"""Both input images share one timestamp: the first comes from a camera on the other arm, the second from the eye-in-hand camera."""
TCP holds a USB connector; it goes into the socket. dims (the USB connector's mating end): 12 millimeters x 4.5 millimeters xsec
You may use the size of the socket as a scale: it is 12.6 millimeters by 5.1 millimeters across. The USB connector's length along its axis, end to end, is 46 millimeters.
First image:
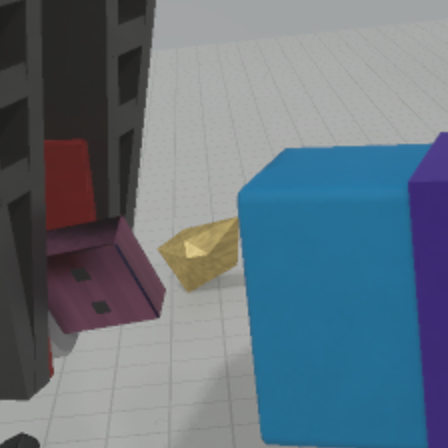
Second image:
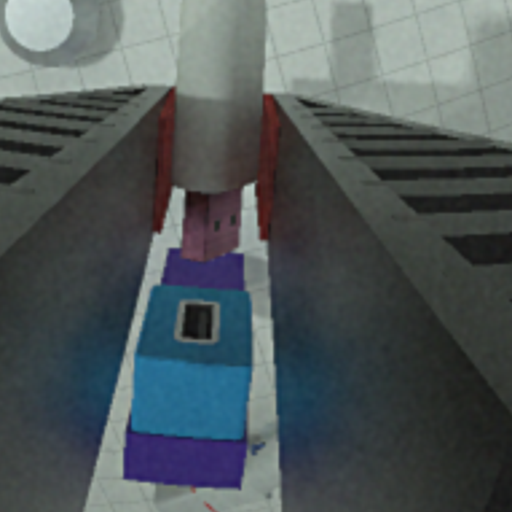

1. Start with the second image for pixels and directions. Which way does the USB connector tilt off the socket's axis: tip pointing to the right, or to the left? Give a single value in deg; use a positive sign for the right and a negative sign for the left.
1
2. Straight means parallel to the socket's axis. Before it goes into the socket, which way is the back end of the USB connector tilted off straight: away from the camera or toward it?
The back end is tilted 10° away from the camera.
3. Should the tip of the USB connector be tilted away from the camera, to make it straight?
Yes
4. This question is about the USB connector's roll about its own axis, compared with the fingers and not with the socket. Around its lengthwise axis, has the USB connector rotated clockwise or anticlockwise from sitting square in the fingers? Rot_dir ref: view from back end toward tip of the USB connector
Clockwise
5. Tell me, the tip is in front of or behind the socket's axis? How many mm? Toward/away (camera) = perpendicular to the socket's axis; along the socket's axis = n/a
2.1 mm in front
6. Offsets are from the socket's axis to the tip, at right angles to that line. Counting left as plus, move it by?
1.1 mm
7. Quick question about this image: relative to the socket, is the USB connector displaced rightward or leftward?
It's displaced rightward.
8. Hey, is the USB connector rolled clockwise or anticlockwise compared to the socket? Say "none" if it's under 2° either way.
Clockwise
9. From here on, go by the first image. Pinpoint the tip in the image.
(142, 267)
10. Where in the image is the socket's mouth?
(273, 290)
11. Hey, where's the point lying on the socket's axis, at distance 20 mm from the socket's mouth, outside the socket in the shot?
(95, 288)
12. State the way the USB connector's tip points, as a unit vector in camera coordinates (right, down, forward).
[0.91, -0.20, -0.36]
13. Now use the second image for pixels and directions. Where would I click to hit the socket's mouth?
(198, 320)
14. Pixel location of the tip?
(210, 253)
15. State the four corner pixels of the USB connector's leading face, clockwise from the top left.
(179, 258), (216, 244), (239, 248), (204, 263)
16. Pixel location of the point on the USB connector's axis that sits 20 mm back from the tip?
(218, 135)
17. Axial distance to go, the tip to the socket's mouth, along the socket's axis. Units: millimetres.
14.7 mm
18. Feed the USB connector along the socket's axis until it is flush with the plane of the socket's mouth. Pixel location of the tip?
(204, 327)
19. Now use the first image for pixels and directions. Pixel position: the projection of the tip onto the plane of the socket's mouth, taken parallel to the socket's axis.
(274, 267)
